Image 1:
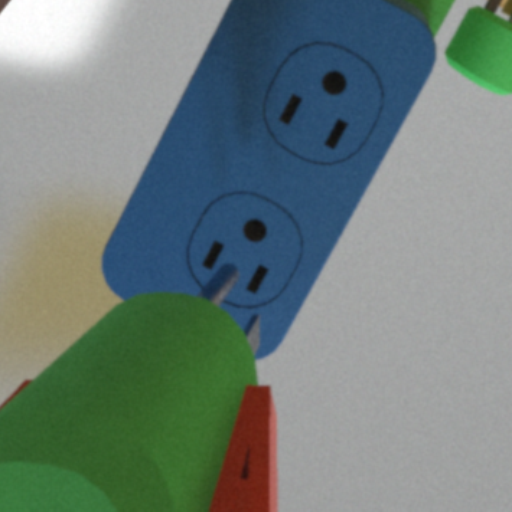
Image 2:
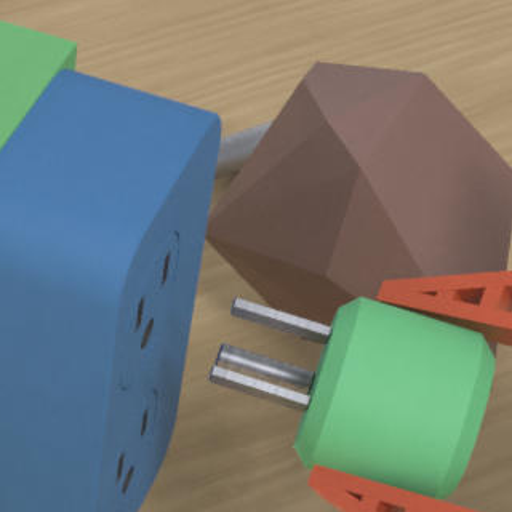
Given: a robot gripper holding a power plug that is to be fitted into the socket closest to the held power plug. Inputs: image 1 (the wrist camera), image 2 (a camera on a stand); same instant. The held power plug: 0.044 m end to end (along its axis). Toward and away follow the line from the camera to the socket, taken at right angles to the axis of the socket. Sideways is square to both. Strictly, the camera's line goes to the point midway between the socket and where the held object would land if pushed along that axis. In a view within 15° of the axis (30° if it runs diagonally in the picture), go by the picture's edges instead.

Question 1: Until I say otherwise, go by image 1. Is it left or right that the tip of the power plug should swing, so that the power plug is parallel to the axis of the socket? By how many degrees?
Left, 6°
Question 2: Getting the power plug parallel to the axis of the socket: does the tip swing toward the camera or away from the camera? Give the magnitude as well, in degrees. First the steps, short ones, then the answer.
Tip at [229, 301]
30 mm back along its center line: [124, 447]
If it were straight, that would be at [136, 473]
The difference has a component of 14.1 px toward the camera
At about 6.42 px/mm, that's 14.1 / 6.42 = 2.2 mm
Its tail end leans asin(2.2 / 30) = 4° that way, so its tip points away from the camera
So: Toward, 4°
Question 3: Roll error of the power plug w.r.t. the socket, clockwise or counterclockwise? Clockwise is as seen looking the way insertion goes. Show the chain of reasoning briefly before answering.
Across its tip, its midline runs from [197, 299] to [260, 303]
Matched to the socket, that would run from [202, 283] to [256, 320]
So it's rolled about 29° counterclockwise
So: Counterclockwise
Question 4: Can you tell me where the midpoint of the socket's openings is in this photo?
[244, 250]
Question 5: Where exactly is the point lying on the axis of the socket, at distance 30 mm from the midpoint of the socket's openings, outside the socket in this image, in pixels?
[176, 366]
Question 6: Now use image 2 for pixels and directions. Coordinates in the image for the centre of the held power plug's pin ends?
[219, 346]
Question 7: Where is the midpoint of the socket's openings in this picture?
[150, 311]
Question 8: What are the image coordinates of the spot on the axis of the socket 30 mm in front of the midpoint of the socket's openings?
[312, 367]
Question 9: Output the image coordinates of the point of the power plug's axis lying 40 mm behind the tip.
[447, 419]
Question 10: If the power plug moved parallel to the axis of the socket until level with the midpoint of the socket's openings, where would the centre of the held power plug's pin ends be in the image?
[144, 320]
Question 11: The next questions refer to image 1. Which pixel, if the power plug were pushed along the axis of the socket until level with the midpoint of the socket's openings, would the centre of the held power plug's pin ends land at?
[253, 256]
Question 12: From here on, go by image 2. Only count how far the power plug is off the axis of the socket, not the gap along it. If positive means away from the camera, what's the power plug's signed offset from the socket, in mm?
-2.0 mm
